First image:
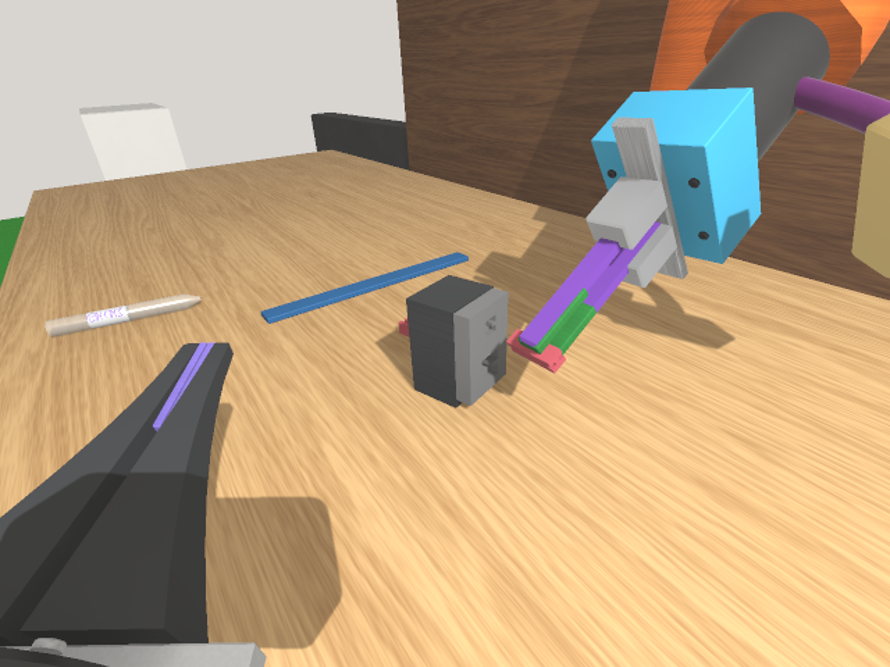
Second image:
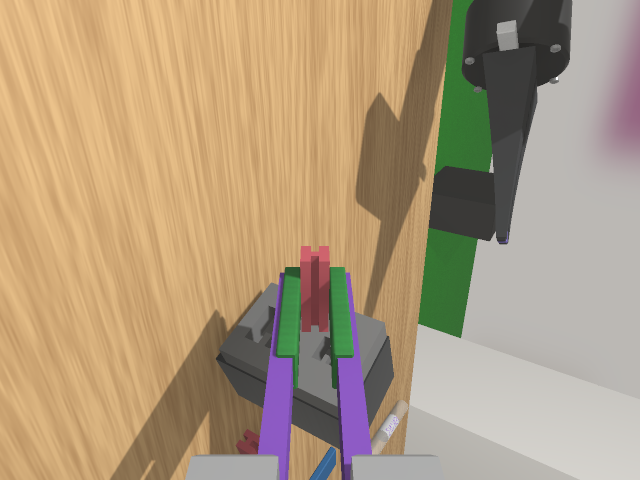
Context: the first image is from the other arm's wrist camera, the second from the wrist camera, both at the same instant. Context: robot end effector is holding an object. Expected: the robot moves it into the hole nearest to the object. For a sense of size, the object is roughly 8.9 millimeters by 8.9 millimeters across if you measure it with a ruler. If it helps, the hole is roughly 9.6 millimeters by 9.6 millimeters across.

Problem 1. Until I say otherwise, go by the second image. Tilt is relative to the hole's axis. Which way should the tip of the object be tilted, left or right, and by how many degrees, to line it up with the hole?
Right, 13 degrees
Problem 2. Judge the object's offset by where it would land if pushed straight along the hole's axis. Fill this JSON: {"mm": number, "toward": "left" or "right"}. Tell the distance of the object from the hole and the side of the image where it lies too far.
{"mm": 2, "toward": "left"}
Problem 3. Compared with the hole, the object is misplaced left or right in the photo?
Left
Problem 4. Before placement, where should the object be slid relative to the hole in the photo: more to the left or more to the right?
It should be slid more to the right.
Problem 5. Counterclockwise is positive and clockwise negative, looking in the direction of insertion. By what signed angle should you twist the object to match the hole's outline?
-32°
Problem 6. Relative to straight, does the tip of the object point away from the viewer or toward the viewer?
toward
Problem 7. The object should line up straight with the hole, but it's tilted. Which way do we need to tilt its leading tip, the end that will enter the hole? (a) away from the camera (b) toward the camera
a
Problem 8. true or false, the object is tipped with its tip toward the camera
true
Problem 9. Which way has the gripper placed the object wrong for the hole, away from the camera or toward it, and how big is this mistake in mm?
Away from the camera, 3 mm.
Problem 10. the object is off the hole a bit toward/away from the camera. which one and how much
away, 3 mm
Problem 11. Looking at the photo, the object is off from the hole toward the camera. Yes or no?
No
